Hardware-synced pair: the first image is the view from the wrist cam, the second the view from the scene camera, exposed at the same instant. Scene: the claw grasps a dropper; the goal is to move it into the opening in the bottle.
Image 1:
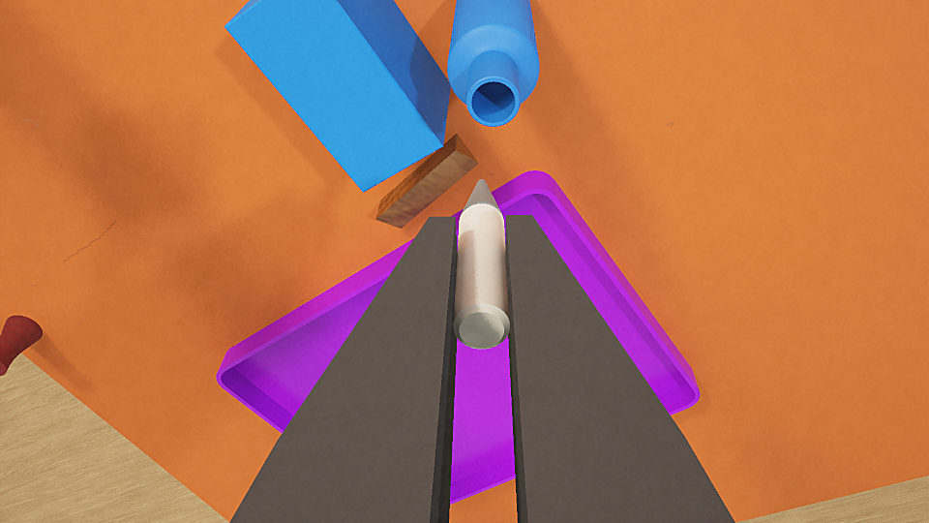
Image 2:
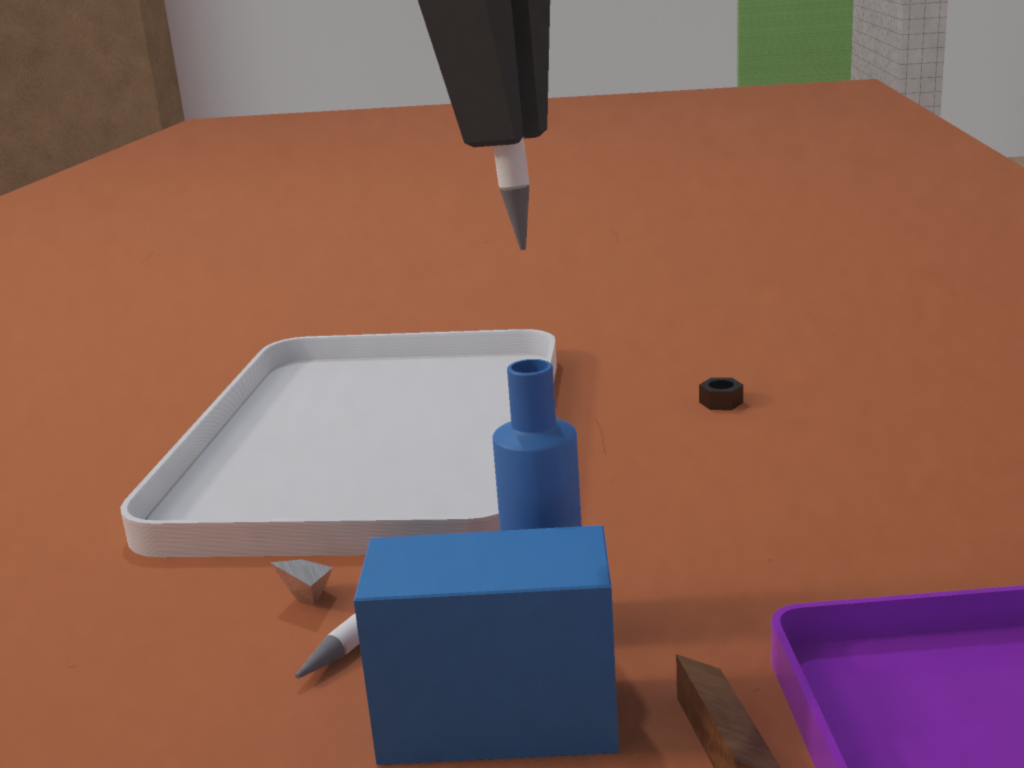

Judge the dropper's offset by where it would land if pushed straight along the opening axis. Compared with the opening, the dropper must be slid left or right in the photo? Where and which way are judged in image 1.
Right
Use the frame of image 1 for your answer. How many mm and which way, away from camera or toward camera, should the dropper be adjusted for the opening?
2.4 mm toward the camera.
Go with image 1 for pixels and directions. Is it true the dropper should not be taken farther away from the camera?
Yes
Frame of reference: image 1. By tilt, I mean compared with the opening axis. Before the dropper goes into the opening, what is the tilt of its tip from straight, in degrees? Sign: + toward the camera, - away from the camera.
-5°
